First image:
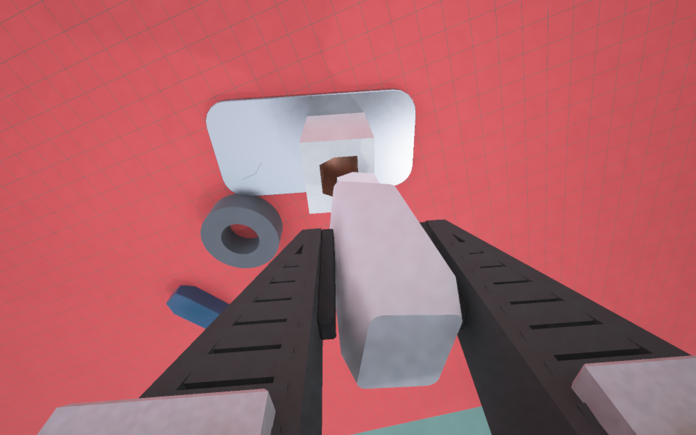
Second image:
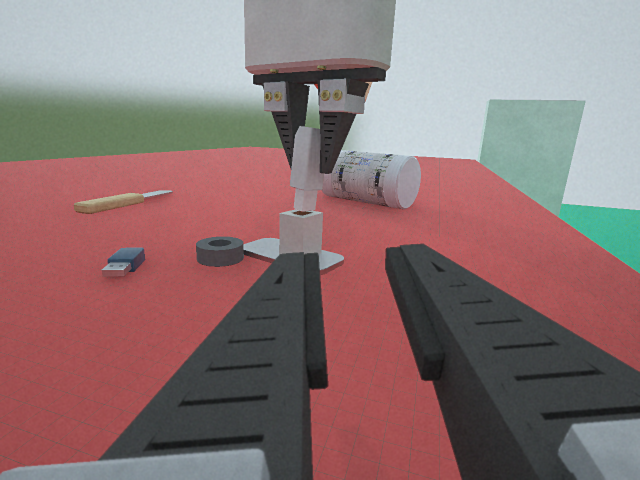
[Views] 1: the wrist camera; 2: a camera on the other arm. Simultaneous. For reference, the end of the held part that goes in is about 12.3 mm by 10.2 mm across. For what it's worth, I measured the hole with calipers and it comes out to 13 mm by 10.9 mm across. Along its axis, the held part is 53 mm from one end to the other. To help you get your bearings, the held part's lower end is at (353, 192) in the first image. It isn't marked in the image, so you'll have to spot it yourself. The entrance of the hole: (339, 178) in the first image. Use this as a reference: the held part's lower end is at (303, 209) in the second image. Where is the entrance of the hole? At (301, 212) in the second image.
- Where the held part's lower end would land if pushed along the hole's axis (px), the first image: (352, 186)
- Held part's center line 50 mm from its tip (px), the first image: (401, 337)
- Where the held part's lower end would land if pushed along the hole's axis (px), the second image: (303, 214)

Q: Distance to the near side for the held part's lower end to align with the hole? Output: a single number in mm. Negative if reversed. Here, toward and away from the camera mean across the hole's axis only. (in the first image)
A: +3.1

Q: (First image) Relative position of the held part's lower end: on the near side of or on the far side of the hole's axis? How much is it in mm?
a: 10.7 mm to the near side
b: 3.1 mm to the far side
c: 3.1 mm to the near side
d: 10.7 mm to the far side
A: b
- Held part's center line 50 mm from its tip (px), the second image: (312, 132)

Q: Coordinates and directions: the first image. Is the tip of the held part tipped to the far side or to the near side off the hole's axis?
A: Far side

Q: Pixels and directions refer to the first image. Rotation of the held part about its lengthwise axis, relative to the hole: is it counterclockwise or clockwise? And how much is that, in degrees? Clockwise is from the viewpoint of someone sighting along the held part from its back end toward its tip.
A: Clockwise, 10°

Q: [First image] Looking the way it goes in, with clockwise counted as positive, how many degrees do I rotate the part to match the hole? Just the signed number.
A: -10
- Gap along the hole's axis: 3.6 mm
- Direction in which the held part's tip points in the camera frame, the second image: [-0.13, 0.95, 0.28]

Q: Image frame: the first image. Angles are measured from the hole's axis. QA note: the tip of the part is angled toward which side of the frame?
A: Left

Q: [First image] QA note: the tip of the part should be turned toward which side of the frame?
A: Right

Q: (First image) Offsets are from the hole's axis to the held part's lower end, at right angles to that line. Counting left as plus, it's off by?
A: -3.6 mm

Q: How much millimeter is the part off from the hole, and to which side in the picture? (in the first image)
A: 3.6 mm to the right
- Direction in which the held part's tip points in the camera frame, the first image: [-0.12, -0.48, 0.87]
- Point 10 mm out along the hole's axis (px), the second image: (301, 198)

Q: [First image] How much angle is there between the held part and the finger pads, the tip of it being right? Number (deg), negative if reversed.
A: -4
